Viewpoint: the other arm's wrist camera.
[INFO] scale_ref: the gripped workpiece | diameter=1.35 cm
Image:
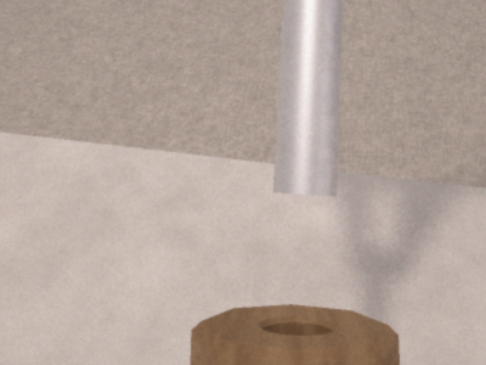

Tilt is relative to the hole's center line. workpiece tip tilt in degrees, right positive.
-3.0

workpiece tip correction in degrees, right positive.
3.0

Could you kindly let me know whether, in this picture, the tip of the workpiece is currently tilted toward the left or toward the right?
The tip is tilted toward the left.

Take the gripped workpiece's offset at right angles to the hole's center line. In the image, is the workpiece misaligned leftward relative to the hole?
No

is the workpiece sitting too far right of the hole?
yes

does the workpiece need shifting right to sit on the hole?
no

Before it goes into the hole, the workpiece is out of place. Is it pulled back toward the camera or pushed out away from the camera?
Pulled back

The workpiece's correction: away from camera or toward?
Away from the camera.
